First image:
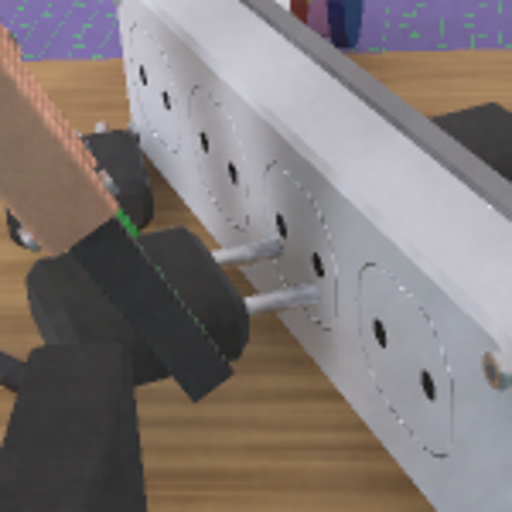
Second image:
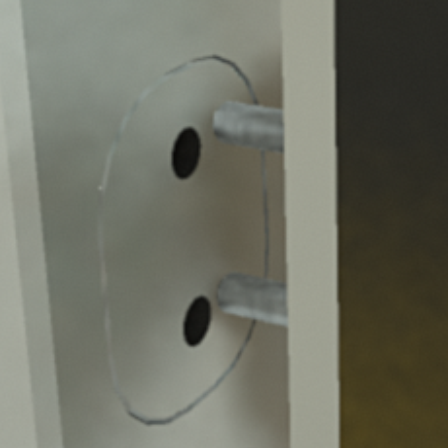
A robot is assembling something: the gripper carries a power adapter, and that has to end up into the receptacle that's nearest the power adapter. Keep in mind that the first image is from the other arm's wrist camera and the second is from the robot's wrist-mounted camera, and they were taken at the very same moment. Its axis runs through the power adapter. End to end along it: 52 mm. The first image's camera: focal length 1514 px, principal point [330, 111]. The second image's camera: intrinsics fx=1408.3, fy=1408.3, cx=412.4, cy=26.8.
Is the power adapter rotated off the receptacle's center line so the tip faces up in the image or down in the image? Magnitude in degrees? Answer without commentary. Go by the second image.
Up, 1°
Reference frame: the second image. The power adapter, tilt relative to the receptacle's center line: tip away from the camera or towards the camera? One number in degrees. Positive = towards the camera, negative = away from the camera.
-1
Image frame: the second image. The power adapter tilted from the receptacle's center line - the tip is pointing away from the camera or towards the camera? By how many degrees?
Away, 1°
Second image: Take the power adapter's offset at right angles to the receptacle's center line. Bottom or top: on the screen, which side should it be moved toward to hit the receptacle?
bottom
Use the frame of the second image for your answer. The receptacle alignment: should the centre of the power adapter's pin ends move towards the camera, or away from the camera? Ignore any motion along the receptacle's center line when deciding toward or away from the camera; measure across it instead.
Towards
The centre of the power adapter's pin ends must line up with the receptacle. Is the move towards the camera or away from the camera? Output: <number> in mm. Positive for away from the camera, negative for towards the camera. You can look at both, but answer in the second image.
-2
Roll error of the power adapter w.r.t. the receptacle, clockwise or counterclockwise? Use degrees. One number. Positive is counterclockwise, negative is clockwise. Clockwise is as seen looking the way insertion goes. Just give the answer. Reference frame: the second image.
-3
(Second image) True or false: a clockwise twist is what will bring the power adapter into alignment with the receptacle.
False
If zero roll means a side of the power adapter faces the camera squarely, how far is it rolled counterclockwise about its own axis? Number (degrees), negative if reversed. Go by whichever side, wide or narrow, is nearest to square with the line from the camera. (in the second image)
24
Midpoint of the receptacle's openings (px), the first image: [299, 245]
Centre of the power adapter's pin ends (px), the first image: [297, 268]
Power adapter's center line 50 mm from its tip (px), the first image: [56, 328]
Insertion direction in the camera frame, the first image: [0.91, -0.22, 0.35]
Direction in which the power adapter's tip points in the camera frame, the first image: [0.91, -0.19, 0.36]
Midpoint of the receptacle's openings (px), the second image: [192, 238]
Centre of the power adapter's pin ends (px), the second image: [223, 207]
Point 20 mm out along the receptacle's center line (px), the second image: [362, 270]
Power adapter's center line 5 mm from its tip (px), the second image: [263, 215]
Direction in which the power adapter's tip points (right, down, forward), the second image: [-0.90, -0.11, 0.43]
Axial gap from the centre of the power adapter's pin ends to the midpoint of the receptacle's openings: 2 mm
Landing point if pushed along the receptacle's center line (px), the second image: [210, 205]
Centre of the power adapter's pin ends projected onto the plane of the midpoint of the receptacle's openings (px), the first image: [305, 266]
